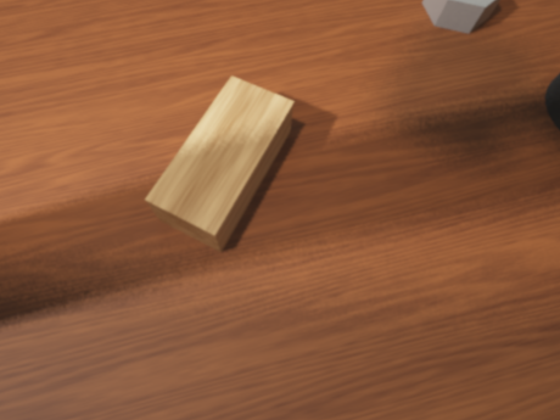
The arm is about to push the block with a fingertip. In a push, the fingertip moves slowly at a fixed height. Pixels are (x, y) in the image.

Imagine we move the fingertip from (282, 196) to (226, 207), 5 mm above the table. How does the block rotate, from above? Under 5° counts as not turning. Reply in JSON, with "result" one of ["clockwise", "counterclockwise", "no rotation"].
{"result": "clockwise"}
